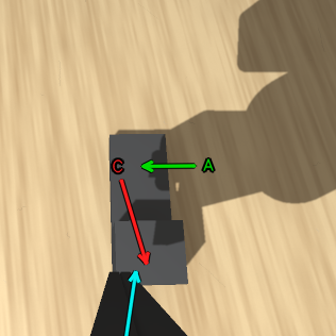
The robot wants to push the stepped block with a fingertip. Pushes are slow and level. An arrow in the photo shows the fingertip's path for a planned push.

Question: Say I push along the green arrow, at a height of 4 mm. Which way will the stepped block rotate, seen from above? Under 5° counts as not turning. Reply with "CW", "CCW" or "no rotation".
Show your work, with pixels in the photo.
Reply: The push goes from (194, 165) to (143, 166).
In the photo, it goes mostly left.
The center of mass is at (142, 225).
The push's line passes above the center of mass.
Pushing left, above the center of mass, turns it counterclockwise.
Answer: CCW
